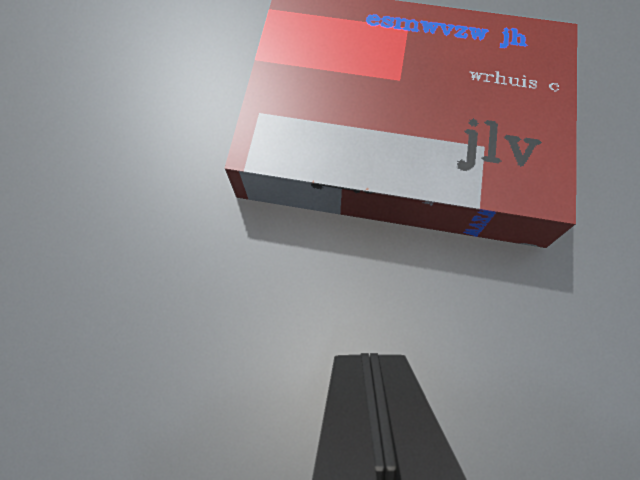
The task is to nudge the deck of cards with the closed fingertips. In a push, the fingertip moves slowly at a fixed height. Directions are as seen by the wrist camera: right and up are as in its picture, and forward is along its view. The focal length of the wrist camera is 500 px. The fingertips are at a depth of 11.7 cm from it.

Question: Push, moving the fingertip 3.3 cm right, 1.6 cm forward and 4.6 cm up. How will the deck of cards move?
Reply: It slides, and turns counterclockwise by about 15° (seen from above).
